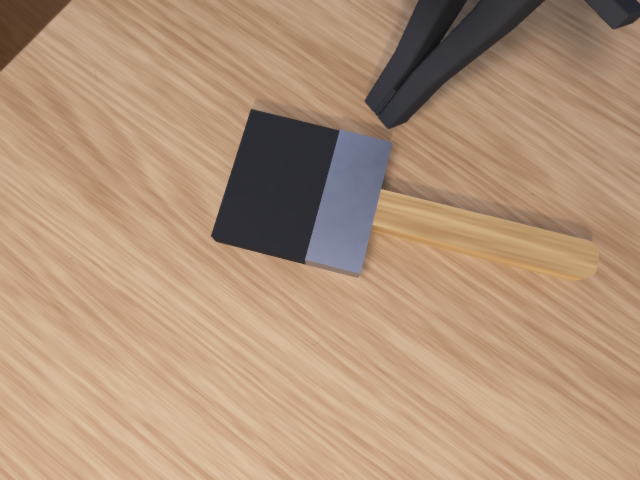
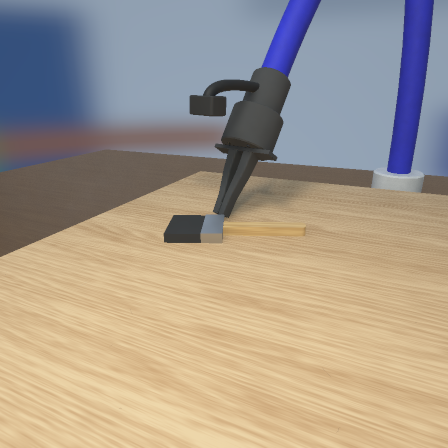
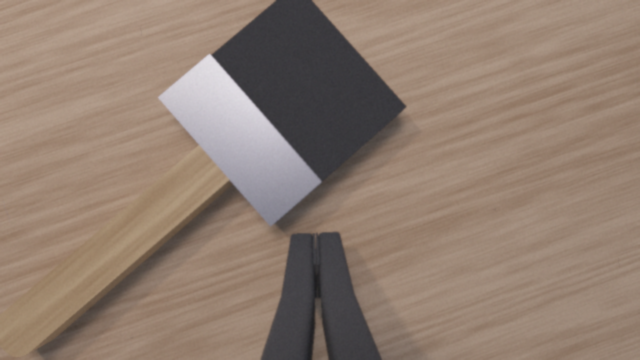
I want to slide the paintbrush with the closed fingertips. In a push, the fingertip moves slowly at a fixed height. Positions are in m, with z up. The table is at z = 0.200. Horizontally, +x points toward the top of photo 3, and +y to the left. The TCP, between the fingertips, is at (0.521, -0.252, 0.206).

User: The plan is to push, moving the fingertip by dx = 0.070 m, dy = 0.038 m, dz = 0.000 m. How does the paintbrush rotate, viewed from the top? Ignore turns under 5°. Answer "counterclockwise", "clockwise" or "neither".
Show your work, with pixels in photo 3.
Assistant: The push goes from (316, 249) to (222, 79).
In photo 3, it goes mostly up.
The center of mass is at (230, 153).
The push's line passes right of the center of mass.
Pushing up, right of the center of mass, turns it counterclockwise.
Answer: counterclockwise
